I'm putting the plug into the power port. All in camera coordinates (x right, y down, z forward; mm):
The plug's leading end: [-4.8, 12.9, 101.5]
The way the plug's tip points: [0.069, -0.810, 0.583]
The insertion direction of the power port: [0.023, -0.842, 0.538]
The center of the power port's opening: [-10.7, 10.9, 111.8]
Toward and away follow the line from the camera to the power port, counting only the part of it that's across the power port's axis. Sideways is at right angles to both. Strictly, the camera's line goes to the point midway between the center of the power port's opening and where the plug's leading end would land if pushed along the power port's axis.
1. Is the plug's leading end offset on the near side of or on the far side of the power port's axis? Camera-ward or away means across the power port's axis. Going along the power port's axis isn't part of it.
Near side

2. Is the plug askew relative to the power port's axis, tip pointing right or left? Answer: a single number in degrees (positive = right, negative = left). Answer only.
3

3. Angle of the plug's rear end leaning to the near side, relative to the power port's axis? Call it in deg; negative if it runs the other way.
3

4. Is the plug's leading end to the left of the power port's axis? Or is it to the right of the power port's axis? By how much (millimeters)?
Right, 5 mm
